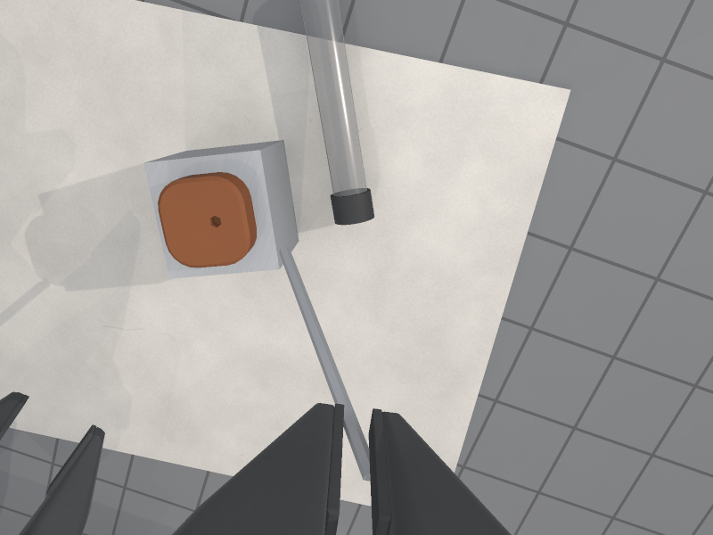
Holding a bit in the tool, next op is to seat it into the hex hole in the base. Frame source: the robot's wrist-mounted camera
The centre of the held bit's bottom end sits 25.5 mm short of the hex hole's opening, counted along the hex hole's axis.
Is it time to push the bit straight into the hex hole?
No. Tilt the bit's back end 22.7° left and 20.8° up in the image, pivoting on its tip. Twist it 16.2° counterclockwise, as seen from its back end. Shift the bit 29.5 mm left and 2.4 mm up in the image. Then guide it straight in.
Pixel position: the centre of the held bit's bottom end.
(284, 250)
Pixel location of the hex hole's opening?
(215, 221)
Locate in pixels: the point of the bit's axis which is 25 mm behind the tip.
(304, 304)
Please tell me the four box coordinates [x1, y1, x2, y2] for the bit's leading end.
[279, 245, 289, 254]
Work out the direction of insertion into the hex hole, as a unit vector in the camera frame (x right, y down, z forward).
[0.08, -0.30, 0.95]
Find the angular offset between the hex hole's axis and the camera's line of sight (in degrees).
22.8
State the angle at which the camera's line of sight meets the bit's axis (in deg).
38.6
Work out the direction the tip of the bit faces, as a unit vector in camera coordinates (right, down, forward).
[-0.32, -0.61, 0.73]
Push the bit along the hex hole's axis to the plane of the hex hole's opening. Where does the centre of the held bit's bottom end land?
(299, 229)
